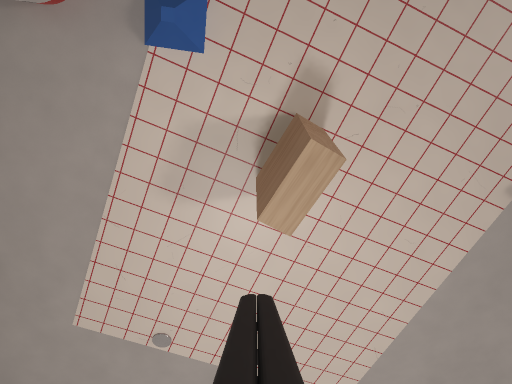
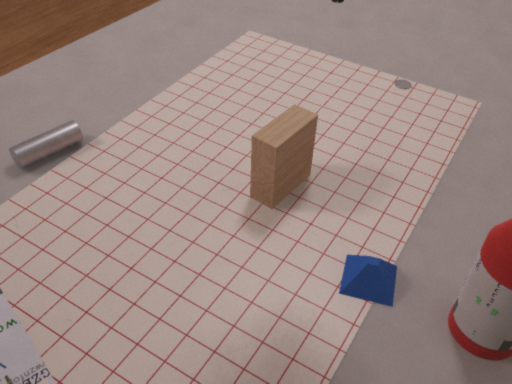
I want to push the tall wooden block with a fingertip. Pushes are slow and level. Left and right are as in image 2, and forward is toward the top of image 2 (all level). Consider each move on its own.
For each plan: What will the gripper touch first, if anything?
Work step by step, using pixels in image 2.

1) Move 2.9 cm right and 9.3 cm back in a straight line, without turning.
Path of the gripper's tip: (337, 1) to (403, 67)
Height above the table: 21.1 cm to 21.1 cm
Nothing is in the way.
Answer: Nothing

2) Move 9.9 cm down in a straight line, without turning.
Path of the gripper's tip: (337, 1) to (321, 114)
Height above the table: 21.1 cm to 11.2 cm
Nothing is in the way.
Answer: Nothing
